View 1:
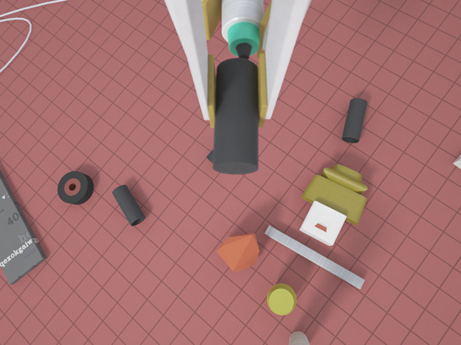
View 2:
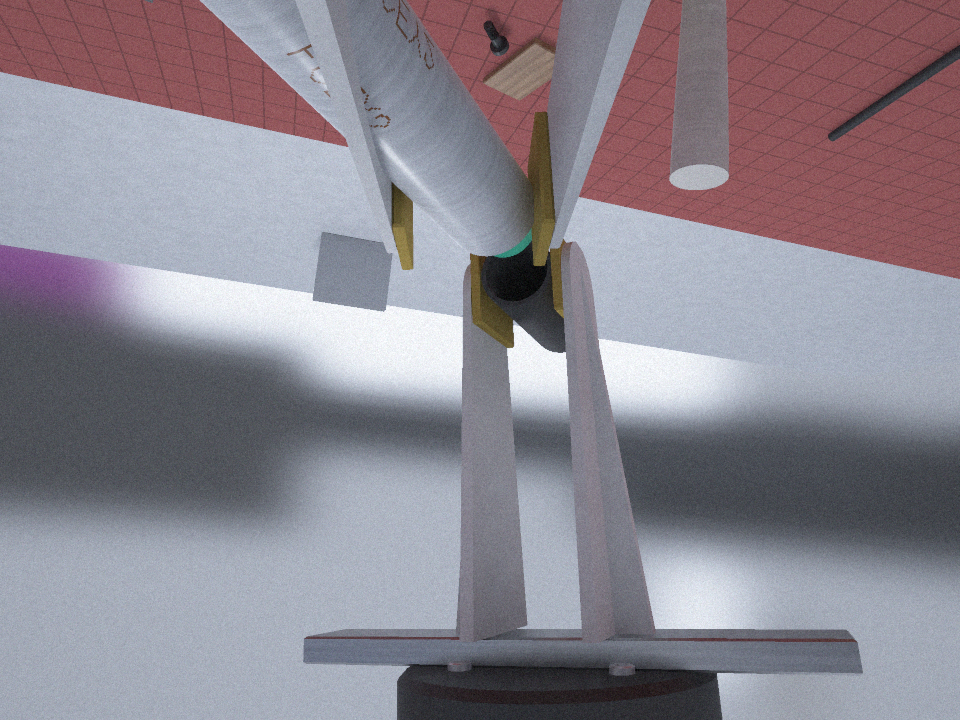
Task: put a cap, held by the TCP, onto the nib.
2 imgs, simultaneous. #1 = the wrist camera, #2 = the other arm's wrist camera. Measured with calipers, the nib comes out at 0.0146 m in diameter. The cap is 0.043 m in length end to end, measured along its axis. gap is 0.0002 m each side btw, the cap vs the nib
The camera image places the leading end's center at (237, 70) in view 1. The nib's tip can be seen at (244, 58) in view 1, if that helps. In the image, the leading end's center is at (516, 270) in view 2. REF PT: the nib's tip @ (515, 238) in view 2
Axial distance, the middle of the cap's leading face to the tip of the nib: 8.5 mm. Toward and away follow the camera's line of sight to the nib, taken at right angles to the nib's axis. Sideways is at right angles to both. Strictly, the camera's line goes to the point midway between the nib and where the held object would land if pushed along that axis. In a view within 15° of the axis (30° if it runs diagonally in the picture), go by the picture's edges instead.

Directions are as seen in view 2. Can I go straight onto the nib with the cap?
Not yet. Shift the cap 4.7 mm right and 1.4 mm away from the camera. Then push it straight on.
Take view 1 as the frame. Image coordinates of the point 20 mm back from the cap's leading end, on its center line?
(236, 113)
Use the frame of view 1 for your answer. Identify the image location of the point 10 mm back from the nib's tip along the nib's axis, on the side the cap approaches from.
(244, 78)
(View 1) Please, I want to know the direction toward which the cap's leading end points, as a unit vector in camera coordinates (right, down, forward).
[0.02, -0.96, 0.27]
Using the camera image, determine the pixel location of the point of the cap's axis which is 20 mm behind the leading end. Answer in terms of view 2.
(539, 298)
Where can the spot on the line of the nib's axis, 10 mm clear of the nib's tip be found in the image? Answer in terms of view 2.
(529, 255)
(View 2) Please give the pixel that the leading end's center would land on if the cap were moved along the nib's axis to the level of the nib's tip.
(503, 257)
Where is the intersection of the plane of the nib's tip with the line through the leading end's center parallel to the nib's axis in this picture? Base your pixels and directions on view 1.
(237, 52)
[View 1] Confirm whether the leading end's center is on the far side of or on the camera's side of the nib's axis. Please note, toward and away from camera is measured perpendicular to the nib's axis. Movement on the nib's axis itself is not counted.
camera's side
